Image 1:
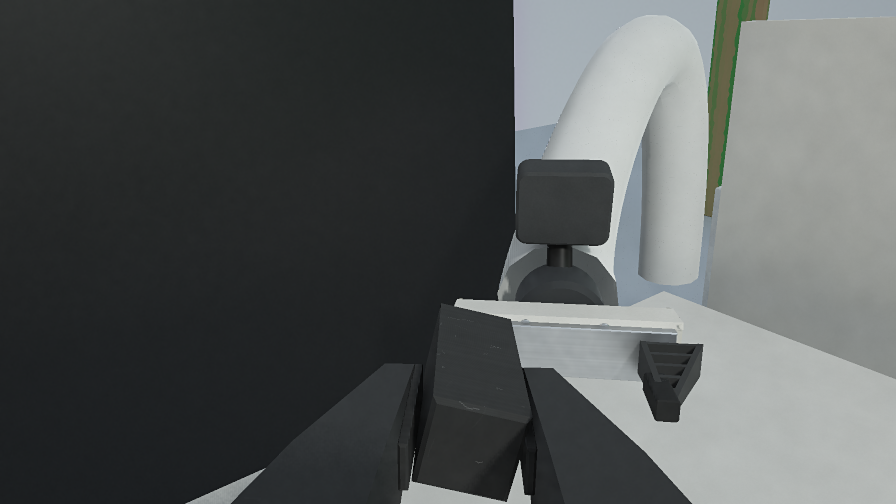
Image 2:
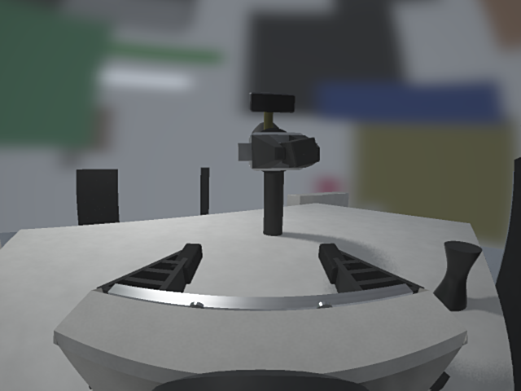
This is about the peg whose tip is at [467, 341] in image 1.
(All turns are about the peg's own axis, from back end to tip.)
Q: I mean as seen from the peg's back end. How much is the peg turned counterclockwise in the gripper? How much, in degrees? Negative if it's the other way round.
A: -13
